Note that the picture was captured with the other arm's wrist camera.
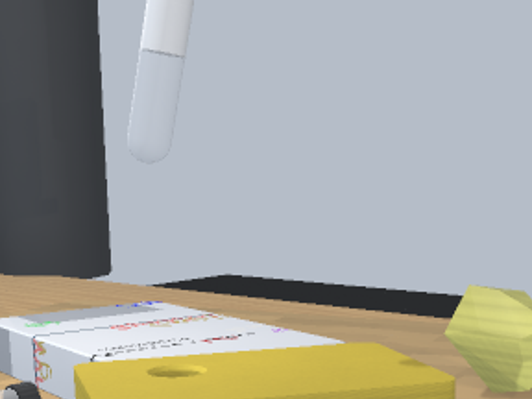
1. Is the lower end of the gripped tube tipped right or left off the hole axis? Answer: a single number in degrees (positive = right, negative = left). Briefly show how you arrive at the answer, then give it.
Lower end at (146, 162)
20 mm back along its center line: (162, 56)
If it were straight, that would be at (141, 54)
The difference has a component of 20.9 px right
At about 5.26 px/mm, that's 20.9 / 5.26 = 4.0 mm
Its top leans asin(4.0 / 20) = 12° that way, so its lower end points left
So: -12
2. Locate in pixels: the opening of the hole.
(176, 370)
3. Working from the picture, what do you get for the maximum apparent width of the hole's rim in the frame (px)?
51
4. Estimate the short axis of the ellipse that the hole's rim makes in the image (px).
11
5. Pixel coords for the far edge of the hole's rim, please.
(176, 365)
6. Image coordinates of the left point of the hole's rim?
(151, 371)
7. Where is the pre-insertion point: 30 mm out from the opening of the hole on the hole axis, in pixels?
(170, 222)
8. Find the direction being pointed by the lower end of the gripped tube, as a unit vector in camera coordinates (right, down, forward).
[-0.18, 0.95, 0.26]
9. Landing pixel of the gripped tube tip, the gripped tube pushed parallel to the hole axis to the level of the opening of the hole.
(155, 370)
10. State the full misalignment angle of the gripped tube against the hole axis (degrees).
12
